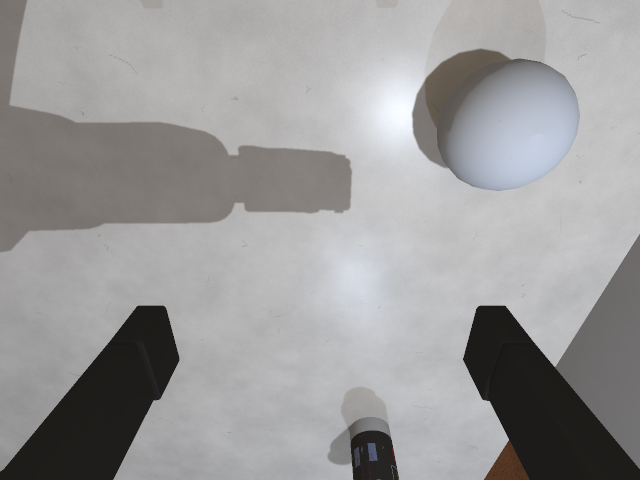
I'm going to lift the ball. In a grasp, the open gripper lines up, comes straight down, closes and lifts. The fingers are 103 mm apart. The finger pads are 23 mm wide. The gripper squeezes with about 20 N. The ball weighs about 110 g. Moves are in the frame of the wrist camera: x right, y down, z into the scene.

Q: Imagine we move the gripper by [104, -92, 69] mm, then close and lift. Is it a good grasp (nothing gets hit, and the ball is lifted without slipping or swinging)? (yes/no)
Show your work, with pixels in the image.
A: Open fingertips: [414, 134] and [600, 133]
Their height above the table: 41 mm
Way in: clear.
The fingers overlap it by 28 mm from their tips.
Width at the pads: 67 mm
Once gripped, the pads press on it about 10° from head-on.
Weight: about 110 g
Center of mass: [501, 128], 2 mm horizontally from the middle of where it's gripped
The pads can hold that.
Answer: yes

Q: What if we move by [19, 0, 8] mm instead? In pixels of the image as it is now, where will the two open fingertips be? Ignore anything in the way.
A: [233, 327] and [509, 328]

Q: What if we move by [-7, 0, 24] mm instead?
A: [182, 317] and [426, 318]

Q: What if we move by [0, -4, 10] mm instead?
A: [186, 316] and [457, 316]

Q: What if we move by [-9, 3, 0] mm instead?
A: [149, 342] and [443, 342]

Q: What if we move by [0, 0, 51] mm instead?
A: [218, 305] and [423, 305]

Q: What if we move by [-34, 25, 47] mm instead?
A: [145, 358] and [355, 359]

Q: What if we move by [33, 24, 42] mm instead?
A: [282, 358] and [499, 358]
